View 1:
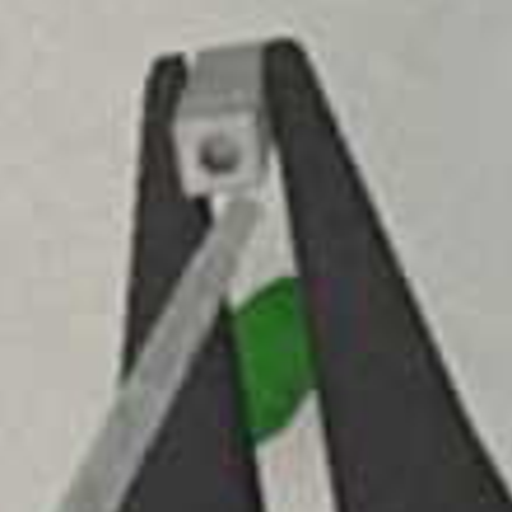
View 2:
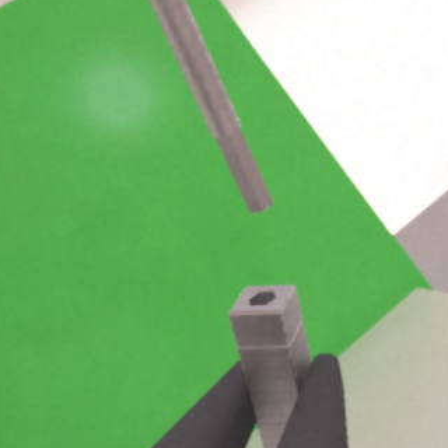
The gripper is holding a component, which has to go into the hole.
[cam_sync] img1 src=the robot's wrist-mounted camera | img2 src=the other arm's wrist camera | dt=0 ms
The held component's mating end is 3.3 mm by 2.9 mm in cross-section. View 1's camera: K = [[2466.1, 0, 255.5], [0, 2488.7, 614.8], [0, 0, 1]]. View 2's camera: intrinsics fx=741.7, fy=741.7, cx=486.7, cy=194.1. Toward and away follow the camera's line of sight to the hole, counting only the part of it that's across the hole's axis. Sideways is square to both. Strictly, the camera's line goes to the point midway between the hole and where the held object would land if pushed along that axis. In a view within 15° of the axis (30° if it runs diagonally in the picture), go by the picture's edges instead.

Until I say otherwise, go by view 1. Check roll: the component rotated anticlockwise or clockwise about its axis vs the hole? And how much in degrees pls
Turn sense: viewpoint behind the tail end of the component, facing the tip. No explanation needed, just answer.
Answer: Clockwise, 1.4 deg

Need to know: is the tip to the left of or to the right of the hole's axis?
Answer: Right

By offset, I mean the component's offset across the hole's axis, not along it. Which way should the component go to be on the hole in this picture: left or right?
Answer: left

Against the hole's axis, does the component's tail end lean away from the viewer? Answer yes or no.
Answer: Yes

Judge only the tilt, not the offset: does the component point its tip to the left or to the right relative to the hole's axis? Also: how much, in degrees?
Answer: Right, 7.3 deg

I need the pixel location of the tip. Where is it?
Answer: (243, 210)

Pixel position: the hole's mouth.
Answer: (219, 156)

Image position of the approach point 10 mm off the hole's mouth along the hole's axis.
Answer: (210, 193)

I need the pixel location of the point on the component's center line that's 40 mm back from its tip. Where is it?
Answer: (111, 462)

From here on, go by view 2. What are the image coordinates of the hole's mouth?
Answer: (262, 297)

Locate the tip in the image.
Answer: (261, 206)

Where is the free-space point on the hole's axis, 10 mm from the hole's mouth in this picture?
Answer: (245, 227)

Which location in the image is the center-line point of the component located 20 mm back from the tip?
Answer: (187, 45)

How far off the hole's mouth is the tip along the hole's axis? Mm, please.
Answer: 13.0 mm

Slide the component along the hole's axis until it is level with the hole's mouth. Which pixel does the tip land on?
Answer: (281, 300)

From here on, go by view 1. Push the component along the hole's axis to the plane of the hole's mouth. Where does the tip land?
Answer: (253, 160)
